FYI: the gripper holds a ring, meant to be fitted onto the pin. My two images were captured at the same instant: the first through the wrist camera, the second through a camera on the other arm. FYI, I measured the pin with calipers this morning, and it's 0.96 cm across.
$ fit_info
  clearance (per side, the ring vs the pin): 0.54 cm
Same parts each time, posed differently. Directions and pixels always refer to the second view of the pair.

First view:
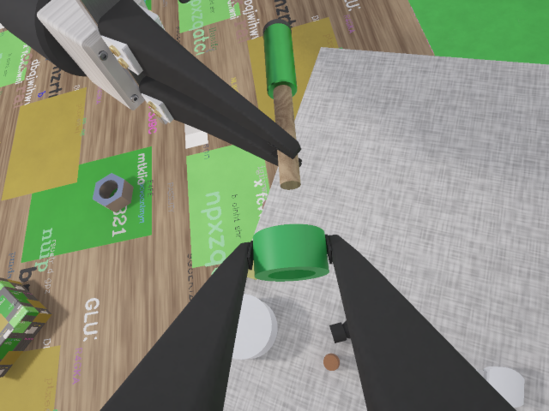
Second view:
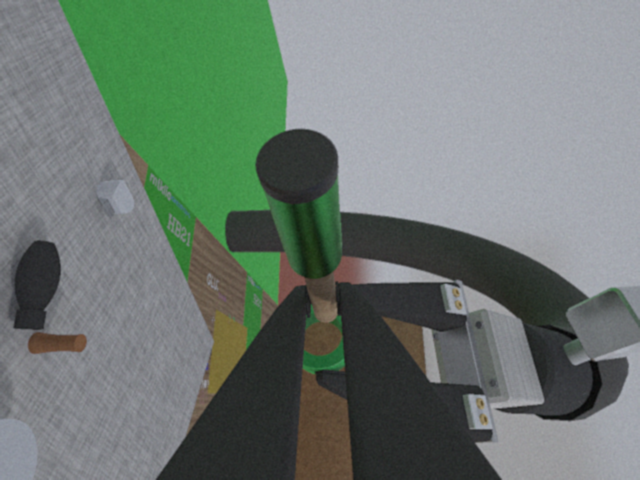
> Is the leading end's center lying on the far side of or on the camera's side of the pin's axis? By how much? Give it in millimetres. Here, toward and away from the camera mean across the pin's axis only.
camera's side, 2 mm
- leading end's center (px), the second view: (319, 332)

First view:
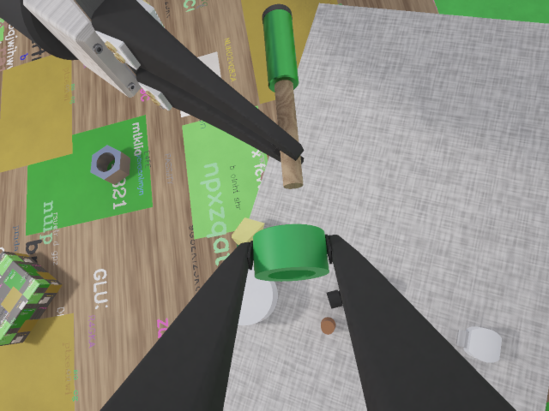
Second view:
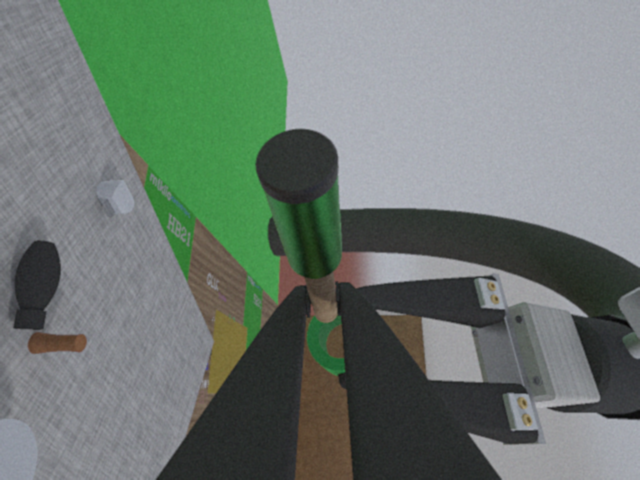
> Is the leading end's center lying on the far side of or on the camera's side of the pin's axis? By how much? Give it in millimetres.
camera's side, 5 mm
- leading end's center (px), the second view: (340, 335)
